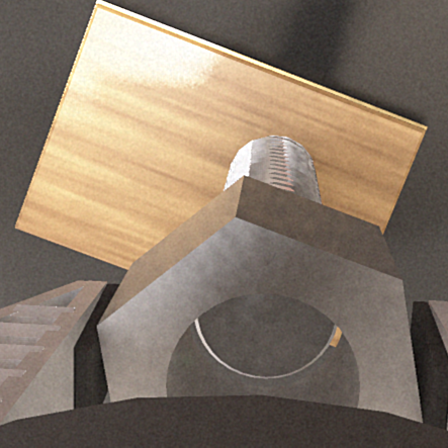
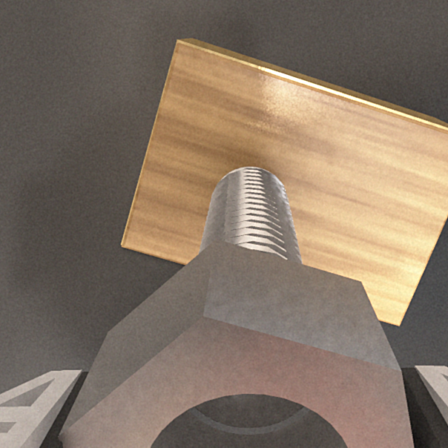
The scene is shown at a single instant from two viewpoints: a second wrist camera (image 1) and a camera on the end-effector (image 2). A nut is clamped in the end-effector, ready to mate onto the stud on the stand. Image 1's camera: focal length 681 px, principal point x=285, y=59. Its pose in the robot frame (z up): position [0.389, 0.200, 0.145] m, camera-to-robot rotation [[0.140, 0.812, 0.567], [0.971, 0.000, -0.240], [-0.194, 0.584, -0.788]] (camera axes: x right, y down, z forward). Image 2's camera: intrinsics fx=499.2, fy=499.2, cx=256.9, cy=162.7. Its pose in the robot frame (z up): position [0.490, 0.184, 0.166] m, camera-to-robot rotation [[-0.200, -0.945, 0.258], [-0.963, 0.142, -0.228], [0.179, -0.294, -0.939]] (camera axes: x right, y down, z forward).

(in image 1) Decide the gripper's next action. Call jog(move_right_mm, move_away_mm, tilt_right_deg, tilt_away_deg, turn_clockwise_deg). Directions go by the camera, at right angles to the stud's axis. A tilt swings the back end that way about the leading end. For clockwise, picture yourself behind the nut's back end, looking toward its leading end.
jog(0.0, -0.2, 0, 0, 0)
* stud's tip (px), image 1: x=266, y=310
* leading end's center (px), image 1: x=266, y=312
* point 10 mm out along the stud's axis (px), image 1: x=265, y=342
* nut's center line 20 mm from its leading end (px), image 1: x=263, y=385
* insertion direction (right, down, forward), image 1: [-0.01, -0.09, 1.00]
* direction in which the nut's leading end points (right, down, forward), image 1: [-0.01, -0.09, 1.00]
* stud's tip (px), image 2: x=249, y=369
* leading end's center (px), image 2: x=249, y=368
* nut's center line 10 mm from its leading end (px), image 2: x=249, y=417
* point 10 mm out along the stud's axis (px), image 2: x=249, y=417
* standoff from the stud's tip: 0.2 mm
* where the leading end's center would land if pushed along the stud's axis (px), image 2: x=249, y=368
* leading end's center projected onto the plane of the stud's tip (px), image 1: x=266, y=311
